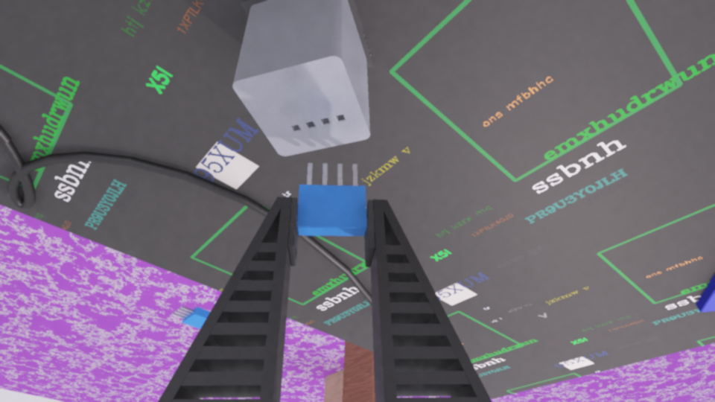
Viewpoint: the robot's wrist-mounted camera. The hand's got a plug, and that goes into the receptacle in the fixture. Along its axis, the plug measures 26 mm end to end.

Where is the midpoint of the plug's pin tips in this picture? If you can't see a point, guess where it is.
[332, 164]
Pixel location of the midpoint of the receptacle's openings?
[317, 123]
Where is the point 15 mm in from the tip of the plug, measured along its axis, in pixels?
[332, 202]
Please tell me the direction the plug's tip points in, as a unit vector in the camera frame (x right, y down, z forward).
[-0.02, -0.87, 0.50]
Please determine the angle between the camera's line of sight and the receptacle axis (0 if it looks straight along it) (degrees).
45
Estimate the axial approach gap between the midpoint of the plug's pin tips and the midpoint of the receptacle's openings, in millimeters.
5.4
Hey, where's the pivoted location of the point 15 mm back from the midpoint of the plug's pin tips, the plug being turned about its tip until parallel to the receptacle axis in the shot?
[331, 201]
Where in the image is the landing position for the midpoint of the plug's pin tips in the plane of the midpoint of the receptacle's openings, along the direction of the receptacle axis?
[332, 152]
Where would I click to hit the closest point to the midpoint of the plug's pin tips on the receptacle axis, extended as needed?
[317, 136]
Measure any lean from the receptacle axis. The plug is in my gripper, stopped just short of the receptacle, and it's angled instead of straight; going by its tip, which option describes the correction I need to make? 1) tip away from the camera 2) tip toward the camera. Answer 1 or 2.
1
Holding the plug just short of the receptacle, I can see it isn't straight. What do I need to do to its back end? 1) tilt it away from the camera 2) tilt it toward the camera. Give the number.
2
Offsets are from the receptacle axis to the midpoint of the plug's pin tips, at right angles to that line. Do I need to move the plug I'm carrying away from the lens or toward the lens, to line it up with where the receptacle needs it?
I need to move it toward the lens.
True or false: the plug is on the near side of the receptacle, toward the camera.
False
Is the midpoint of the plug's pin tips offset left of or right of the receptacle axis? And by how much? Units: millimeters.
5.3 mm right
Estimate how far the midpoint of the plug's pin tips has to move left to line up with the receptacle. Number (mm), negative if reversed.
+5.3
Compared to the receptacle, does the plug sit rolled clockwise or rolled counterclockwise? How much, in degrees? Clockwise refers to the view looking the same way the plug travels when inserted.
20 degrees clockwise
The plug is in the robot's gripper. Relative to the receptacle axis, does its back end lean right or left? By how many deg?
1 degree right
